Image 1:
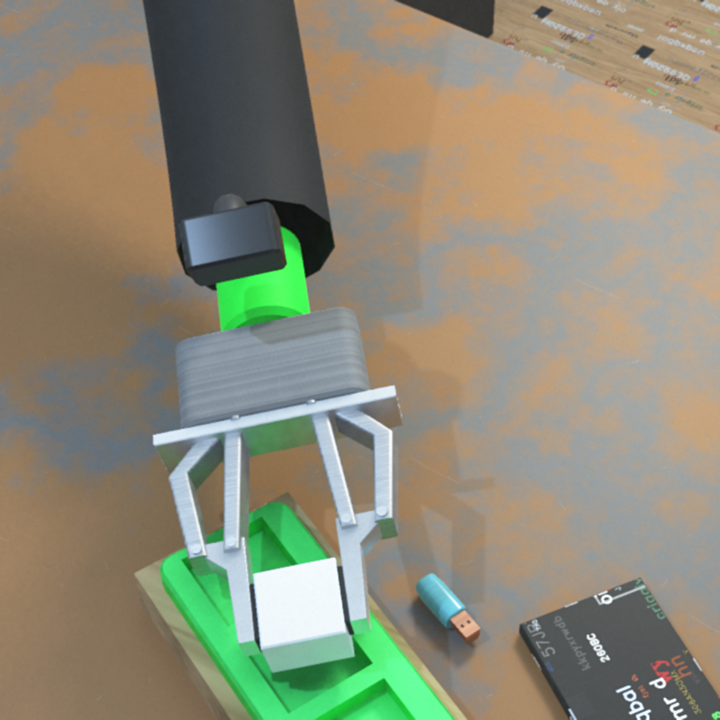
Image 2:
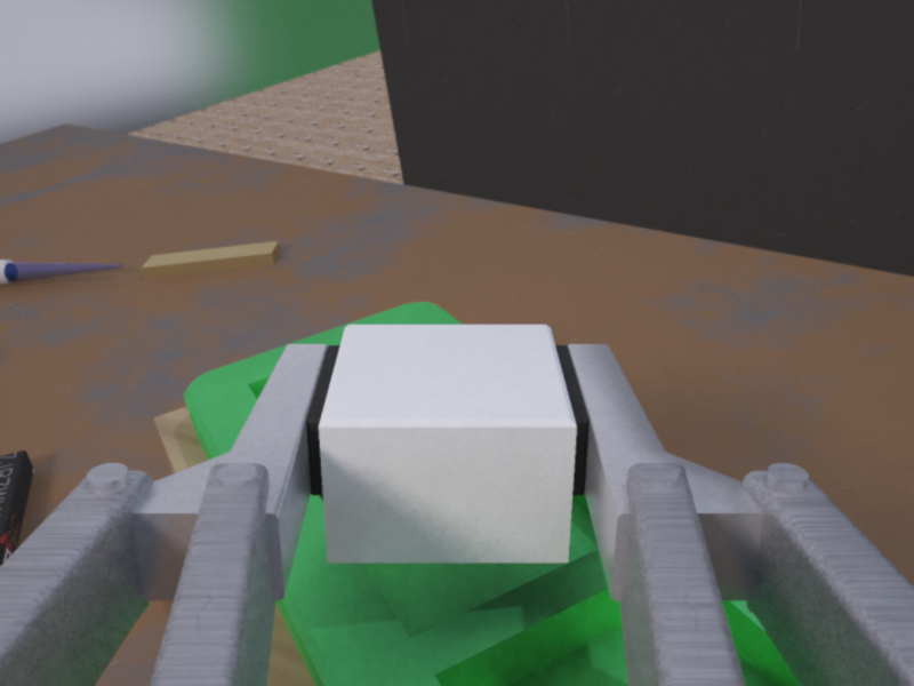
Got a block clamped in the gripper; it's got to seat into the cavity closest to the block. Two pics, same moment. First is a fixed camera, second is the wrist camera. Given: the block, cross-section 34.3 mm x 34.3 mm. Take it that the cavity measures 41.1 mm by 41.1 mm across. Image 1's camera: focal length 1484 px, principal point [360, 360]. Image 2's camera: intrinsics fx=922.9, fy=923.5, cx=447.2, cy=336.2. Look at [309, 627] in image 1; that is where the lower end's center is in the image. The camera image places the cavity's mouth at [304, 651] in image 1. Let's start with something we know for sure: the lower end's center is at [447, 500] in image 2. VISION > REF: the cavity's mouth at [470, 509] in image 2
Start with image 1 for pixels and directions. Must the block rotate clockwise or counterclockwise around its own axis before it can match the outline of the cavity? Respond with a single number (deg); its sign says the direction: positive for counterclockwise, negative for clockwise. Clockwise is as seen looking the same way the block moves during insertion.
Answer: +26
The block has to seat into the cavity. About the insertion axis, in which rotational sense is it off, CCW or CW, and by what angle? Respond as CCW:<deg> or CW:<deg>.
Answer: CW:26
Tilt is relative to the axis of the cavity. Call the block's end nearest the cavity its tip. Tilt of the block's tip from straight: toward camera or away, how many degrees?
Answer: Away, 5°
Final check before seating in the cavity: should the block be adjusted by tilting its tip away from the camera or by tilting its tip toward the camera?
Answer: It should be adjusted by tilting its tip 5° toward the camera.
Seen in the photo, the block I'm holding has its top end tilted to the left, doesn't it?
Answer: Yes
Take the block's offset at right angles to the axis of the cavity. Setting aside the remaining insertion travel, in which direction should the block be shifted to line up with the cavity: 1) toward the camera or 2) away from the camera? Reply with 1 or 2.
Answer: 1
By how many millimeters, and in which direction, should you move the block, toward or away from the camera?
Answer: 6.5 mm toward the camera
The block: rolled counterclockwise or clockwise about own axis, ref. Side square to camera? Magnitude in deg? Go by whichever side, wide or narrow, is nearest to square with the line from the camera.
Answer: clockwise, 14 deg
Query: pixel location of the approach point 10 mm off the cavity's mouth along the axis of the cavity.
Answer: [303, 639]
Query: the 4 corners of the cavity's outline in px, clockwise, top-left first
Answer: [237, 640], [320, 593], [373, 663], [288, 713]
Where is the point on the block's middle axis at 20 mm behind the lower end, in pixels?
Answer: [299, 606]
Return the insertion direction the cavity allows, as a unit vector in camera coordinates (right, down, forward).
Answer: [0.03, 0.67, 0.74]
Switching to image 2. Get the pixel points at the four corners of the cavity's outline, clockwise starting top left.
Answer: [318, 494], [514, 414], [644, 526], [410, 638]
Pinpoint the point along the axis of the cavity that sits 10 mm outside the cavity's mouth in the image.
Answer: [462, 461]
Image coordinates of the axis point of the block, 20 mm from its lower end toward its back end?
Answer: [447, 387]
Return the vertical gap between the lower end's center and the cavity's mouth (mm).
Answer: 7.5 mm
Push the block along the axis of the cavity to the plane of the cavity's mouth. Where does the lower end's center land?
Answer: [454, 536]
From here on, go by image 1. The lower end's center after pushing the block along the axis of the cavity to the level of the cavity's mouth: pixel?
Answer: [310, 637]
